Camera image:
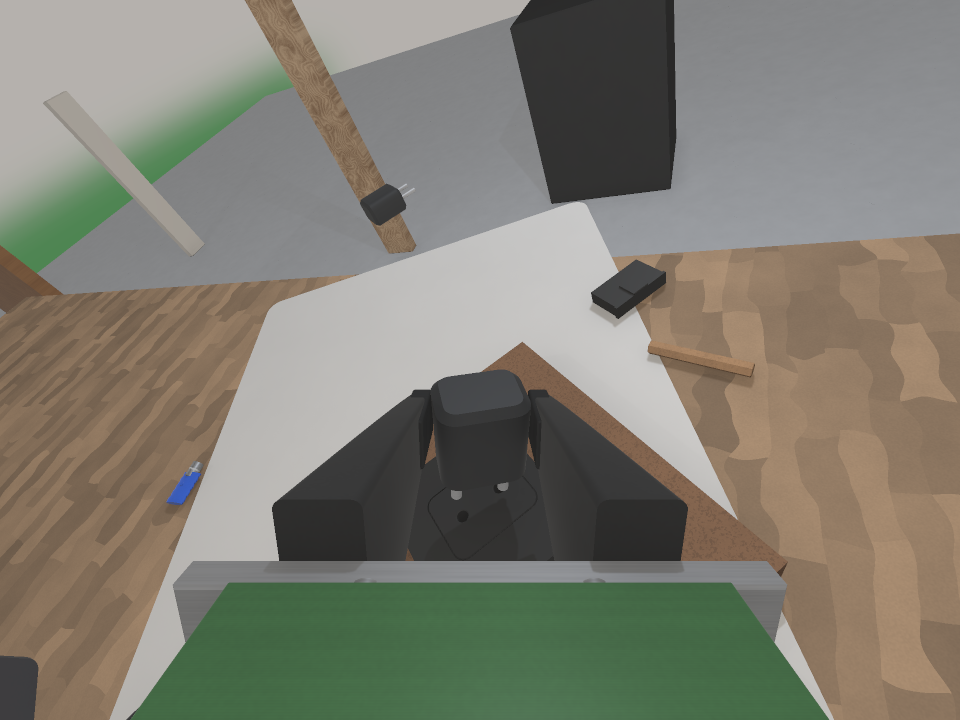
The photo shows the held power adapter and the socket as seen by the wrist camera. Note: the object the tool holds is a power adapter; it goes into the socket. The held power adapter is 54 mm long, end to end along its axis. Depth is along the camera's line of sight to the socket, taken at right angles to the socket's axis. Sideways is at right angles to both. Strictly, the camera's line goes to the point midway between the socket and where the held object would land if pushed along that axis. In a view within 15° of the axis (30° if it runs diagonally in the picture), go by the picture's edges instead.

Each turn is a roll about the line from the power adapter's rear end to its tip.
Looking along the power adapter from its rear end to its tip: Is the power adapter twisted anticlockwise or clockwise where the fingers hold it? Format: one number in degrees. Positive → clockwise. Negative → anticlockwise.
-12.6
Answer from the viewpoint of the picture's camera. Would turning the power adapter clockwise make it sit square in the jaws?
Yes
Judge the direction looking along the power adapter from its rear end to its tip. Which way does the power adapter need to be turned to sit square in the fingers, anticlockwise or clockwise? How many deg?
Clockwise, 12.6 degrees
